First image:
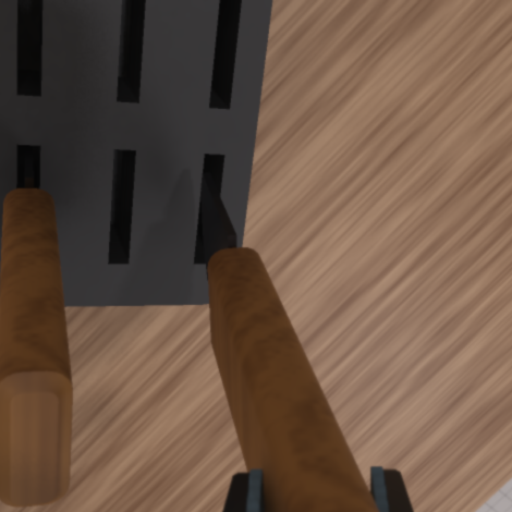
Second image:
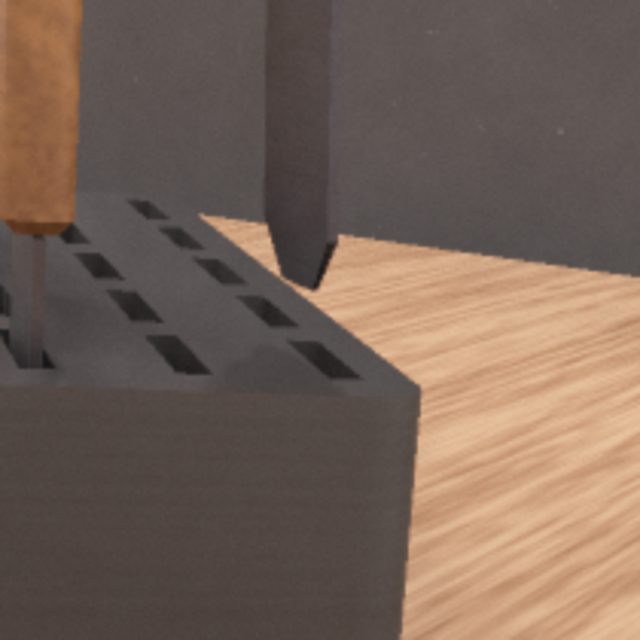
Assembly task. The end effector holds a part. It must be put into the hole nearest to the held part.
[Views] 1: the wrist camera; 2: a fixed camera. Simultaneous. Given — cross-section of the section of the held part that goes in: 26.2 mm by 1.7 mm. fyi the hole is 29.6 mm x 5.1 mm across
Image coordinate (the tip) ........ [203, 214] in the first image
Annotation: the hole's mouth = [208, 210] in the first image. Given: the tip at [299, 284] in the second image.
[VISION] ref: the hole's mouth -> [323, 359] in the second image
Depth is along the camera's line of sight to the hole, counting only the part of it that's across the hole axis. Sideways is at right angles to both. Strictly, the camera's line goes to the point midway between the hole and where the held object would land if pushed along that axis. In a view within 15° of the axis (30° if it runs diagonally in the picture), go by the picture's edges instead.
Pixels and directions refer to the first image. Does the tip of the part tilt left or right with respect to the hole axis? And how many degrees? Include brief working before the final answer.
Tip at [203, 214]
50 mm back along its center line: [241, 317]
If it were straight, that would be at [255, 315]
The difference has a component of 13.3 px left
At about 5.46 px/mm, that's 13.3 / 5.46 = 2.4 mm
Its rear end leans asin(2.4 / 50) = 3° that way, so its tip points right
=> 3° right
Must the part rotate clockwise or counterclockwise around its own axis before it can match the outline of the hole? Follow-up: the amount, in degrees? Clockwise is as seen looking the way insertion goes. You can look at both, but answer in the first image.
8° clockwise
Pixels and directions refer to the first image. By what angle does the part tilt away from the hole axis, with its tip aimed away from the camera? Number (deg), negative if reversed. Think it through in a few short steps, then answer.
Tip at [203, 214]
50 mm back along its center line: [241, 317]
If it were straight, that would be at [255, 315]
The difference has a component of 5.3 px closer to the camera
At about 4.58 px/mm, that's 5.3 / 4.58 = 1.2 mm
Its rear end leans asin(1.2 / 50) = 1° that way, so its tip points farther from the camera
=> +1
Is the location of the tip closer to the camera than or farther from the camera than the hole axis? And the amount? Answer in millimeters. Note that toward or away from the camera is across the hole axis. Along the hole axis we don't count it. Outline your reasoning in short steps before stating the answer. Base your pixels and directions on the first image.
The first image: tip at [203, 214], hole at [208, 210]
The second image: tip at [299, 284], hole at [323, 359]
Let g be the gap along the axis, d the offset away from the first image's camera, and s the offset to the right in the first image
s ≈ -1.5 mm
In the first image it looks 0.1 mm out along the axis: 0.42 g + 0.91 d + 0.01 s = 0.1
In the second image it looks 10.4 mm out along the axis: 0.98 g - 0.12 d + 0.12 s = 10.4
Solving: g = 10.2 mm, d = -4.6 mm
=> 4.6 mm closer
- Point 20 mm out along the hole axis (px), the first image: [226, 243]
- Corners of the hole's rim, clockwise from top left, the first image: [204, 153], [225, 154], [213, 264], [193, 264]
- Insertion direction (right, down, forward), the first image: [-0.30, -0.42, 0.85]
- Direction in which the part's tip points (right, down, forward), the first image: [-0.25, -0.43, 0.87]
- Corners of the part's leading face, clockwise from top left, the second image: [281, 277], [287, 277], [317, 291], [312, 291]
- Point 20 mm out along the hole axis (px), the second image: [333, 219]
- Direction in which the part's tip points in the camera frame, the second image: [-0.03, 0.94, 0.34]
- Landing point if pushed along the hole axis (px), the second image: [294, 354]
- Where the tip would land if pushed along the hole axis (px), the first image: [195, 198]
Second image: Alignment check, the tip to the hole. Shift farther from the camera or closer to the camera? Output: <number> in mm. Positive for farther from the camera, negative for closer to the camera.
-2.3
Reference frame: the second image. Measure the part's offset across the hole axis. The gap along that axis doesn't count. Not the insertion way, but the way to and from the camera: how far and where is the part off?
2.3 mm too far from the camera
